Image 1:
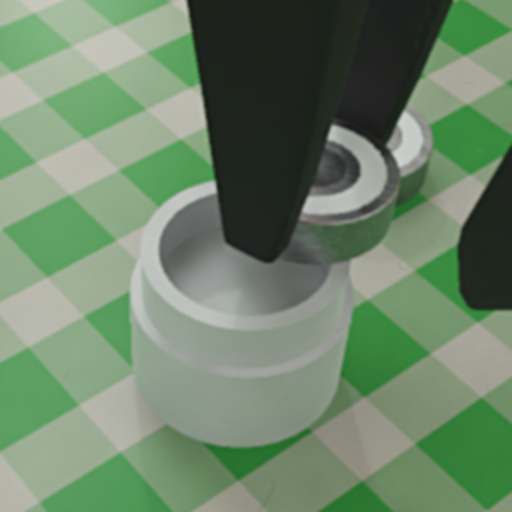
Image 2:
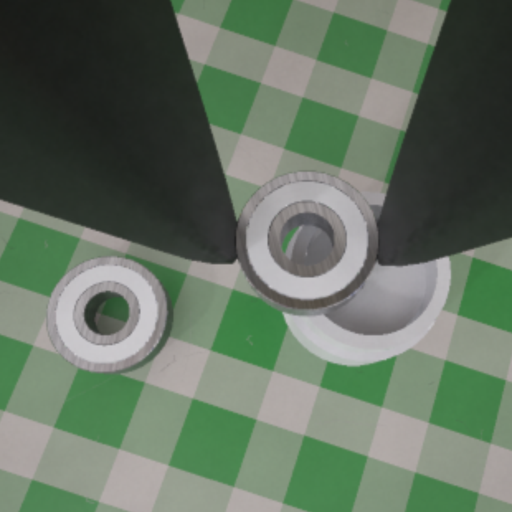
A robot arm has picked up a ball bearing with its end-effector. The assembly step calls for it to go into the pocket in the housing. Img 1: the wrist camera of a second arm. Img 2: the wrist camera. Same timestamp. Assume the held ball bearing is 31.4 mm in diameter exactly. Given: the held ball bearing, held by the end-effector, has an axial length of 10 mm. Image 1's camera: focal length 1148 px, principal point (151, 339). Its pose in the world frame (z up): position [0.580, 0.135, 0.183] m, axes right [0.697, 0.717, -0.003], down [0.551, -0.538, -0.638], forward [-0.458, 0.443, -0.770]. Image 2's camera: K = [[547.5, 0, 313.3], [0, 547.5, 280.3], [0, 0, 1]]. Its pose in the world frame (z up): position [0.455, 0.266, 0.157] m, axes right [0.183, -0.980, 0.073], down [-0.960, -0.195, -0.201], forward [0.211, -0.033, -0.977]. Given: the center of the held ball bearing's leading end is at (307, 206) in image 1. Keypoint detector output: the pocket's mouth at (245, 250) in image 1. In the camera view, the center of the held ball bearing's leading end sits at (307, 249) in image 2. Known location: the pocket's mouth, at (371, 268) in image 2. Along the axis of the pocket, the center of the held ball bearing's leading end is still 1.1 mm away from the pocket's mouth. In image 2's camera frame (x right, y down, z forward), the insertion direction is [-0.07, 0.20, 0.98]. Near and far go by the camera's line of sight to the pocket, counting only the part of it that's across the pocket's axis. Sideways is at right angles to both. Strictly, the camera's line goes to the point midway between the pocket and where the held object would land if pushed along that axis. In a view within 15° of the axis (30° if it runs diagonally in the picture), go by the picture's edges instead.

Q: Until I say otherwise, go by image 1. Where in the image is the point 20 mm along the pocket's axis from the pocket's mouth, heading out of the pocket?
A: (252, 167)
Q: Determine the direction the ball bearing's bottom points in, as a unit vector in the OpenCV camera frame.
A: [-0.02, 0.68, 0.74]
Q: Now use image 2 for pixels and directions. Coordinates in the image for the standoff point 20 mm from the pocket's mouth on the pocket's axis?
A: (388, 246)
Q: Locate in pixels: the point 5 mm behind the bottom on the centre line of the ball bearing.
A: (307, 244)
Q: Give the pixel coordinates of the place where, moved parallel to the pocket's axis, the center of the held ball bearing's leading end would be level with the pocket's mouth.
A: (306, 250)
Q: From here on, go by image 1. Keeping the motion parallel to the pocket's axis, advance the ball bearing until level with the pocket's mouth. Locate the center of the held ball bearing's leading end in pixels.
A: (306, 210)
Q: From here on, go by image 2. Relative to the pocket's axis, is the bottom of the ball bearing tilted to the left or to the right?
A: right
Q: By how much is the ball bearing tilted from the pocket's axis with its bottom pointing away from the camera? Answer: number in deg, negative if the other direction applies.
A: 2
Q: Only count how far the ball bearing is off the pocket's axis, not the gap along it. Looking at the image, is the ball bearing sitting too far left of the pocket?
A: Yes
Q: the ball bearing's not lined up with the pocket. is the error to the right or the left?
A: to the left
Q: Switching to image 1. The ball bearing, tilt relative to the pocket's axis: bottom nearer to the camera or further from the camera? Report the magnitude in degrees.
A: nearer, 3°
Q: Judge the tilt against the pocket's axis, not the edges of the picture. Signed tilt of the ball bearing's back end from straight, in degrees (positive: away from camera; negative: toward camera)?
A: +3°
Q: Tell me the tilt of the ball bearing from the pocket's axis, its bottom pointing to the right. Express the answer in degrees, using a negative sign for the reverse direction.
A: -1
